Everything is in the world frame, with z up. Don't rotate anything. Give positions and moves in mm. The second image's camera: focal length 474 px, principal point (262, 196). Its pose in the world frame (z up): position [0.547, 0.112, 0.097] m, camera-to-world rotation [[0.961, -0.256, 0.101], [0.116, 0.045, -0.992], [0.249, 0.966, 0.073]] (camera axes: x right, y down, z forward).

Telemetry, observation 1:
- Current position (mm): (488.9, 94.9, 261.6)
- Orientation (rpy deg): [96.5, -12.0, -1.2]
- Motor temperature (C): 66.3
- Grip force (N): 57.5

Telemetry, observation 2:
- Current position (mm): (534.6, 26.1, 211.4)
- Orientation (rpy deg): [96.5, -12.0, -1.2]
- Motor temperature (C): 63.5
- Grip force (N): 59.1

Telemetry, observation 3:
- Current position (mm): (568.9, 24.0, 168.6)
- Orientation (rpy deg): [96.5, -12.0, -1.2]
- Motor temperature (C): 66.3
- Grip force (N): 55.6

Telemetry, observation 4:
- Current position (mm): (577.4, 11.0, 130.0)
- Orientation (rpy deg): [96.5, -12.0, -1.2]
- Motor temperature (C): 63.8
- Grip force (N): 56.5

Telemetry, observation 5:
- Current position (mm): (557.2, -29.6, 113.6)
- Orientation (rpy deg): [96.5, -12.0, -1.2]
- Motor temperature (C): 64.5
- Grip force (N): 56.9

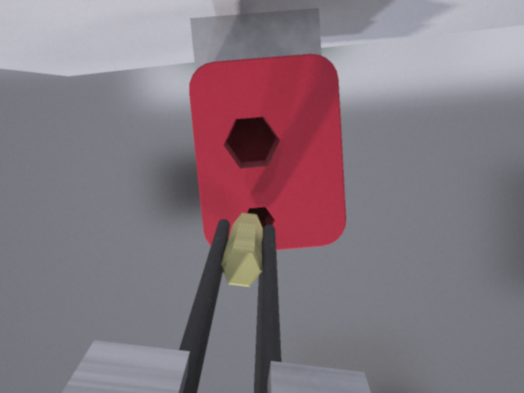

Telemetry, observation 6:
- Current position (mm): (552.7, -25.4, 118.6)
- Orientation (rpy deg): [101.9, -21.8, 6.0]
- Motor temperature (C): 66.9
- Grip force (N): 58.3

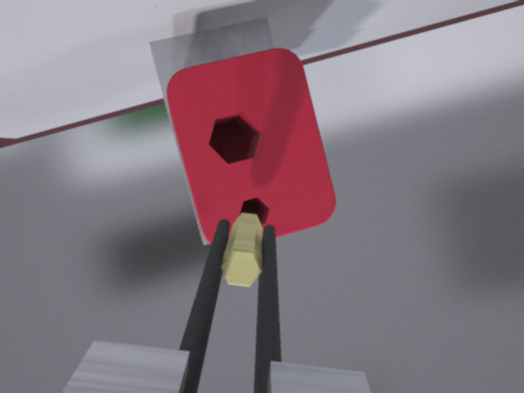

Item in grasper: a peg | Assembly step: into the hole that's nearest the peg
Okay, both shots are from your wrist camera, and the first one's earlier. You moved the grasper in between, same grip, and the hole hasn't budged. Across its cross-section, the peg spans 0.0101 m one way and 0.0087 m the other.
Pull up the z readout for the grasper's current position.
118.6 mm

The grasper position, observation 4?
(577.4, 11.0, 130.0)
